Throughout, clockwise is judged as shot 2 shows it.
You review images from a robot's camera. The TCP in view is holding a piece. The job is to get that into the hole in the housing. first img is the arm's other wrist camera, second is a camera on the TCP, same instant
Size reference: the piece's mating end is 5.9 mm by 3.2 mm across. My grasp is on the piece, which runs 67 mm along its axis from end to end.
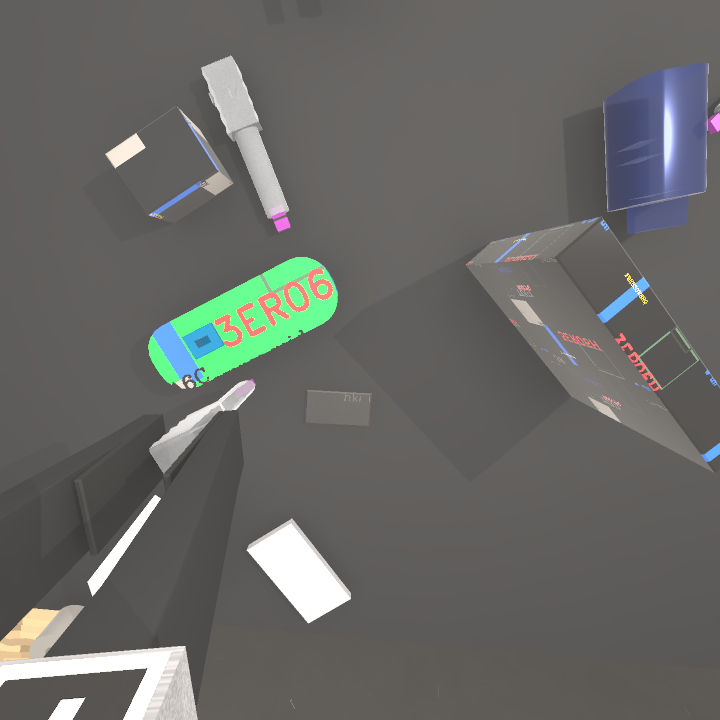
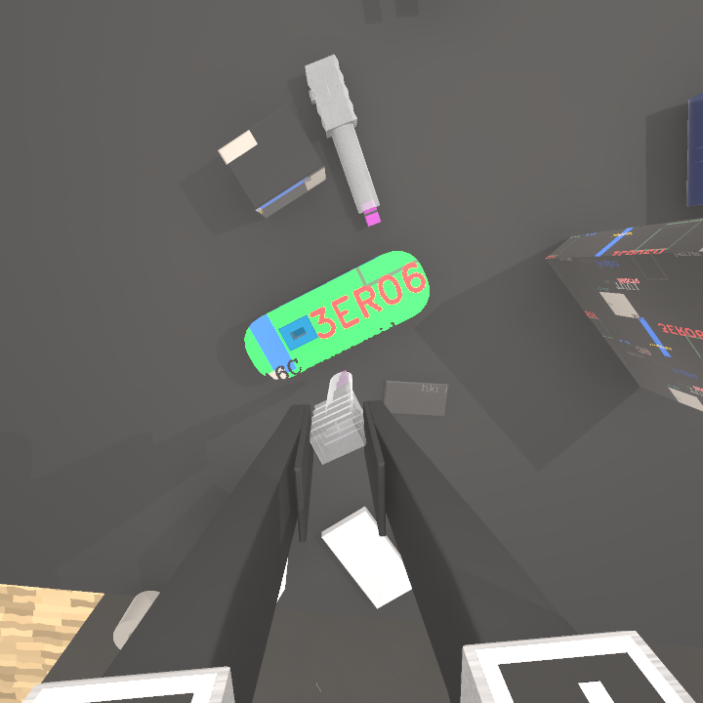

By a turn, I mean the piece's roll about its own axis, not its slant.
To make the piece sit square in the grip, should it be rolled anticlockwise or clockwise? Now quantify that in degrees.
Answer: 24° clockwise
